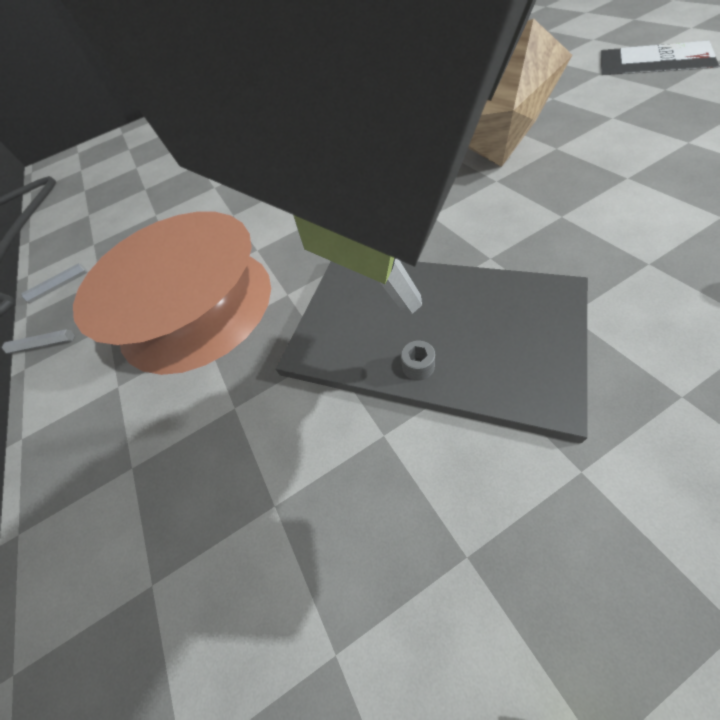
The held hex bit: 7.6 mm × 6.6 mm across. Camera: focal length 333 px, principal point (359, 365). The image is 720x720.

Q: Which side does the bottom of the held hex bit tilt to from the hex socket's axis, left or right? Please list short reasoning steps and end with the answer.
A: Bottom at (411, 303)
10 mm back along its center line: (399, 286)
If it were straight, that would be at (410, 280)
The difference has a component of 10.9 px left
At about 3.51 px/mm, that's 10.9 / 3.51 = 3.1 mm
Its upper end leans asin(3.1 / 10) = 18° that way, so its bottom points right
=> Right
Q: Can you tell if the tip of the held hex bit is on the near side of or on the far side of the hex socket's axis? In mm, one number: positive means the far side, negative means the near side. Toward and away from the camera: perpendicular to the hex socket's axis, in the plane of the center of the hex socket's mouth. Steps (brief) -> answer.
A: Bottom at (411, 303), hex socket at (417, 353)
Gap along the axis ≈ 37.1 mm
Pushed straight in, it lands at (414, 365)
Its miss has a component of 11.9 px to the near side
Scale that way ≈ 2.06 px/mm
Offset = 11.9 / 2.06 = 5.8 mm
=> -5.8
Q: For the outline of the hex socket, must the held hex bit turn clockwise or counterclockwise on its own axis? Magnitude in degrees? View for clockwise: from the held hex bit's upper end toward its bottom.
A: 13 degrees counterclockwise
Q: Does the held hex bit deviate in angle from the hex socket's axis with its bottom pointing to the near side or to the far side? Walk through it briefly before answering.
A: Bottom at (411, 303)
10 mm back along its center line: (399, 286)
If it were straight, that would be at (410, 280)
The difference has a component of 3.9 px to the near side
At about 2.51 px/mm, that's 3.9 / 2.51 = 1.6 mm
Its upper end leans asin(1.6 / 10) = 9° that way, so its bottom points to the far side
=> Far side
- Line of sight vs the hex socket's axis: 34 degrees
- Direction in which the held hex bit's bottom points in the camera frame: [0.47, 0.34, 0.81]
